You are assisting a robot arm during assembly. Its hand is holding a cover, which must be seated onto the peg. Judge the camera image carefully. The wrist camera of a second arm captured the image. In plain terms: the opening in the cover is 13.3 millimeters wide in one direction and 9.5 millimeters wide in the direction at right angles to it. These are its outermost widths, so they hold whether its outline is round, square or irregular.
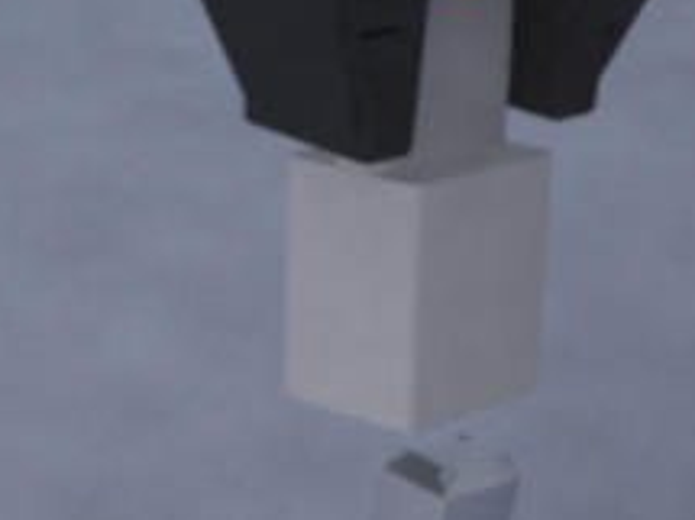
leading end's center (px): [411, 391]
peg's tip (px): [456, 453]
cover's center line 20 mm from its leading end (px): [419, 185]
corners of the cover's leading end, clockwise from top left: [279, 395], [416, 351], [542, 388], [406, 437]
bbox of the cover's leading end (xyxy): [279, 351, 542, 437]
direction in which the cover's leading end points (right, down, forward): [-0.02, 0.91, 0.42]
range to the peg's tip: 22.3 cm
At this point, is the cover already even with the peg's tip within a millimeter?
no
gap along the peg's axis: 6.0 mm
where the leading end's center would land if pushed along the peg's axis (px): [399, 448]
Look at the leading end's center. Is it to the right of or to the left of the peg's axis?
left
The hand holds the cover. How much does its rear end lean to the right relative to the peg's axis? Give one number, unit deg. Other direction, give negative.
-9
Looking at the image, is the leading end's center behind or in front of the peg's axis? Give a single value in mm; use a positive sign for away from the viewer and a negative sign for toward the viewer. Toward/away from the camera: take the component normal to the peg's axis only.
-2.0
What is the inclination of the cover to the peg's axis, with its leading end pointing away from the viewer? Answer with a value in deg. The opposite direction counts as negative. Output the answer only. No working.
-1
